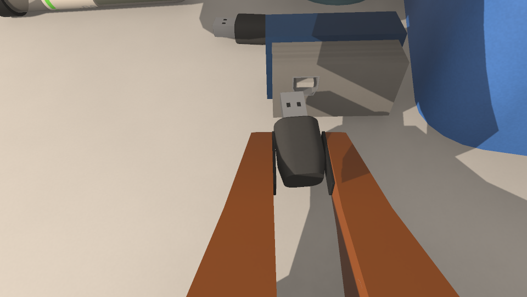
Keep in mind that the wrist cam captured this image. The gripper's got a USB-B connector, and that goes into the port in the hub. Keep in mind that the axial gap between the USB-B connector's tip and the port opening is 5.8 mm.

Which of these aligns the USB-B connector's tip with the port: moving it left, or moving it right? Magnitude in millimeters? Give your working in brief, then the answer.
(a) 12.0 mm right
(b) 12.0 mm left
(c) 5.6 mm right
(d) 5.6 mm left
Tip at (290, 98), port at (305, 86)
Gap along the axis ≈ 5.8 mm
Pushed straight in, it lands at (289, 87)
Its miss has a component of 15.3 px left
Scale that way ≈ 2.75 px/mm
Offset = 15.3 / 2.75 = 5.6 mm
Answer: c
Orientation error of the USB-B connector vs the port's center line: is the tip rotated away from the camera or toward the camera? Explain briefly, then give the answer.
If it were straight, the USB-B connector would be seen about 42° from end-on
It's seen about 53° from end-on
Its back end leans 53 - 42 = 11° away from the camera, so its tip points toward the camera
Answer: toward
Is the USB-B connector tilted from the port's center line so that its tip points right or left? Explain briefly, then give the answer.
Tip at (290, 98)
30 mm back along its center line: (302, 174)
If it were straight, that would be at (295, 166)
The difference has a component of 5.8 px right
At about 3.32 px/mm, that's 5.8 / 3.32 = 1.7 mm
Its back end leans asin(1.7 / 30) = 3° that way, so its tip points left
Answer: left
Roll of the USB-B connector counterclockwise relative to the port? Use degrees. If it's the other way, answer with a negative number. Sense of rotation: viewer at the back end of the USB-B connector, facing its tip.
-1
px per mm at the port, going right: 2.8
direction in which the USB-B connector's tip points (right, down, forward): [-0.08, -0.87, 0.49]
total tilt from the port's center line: 11°
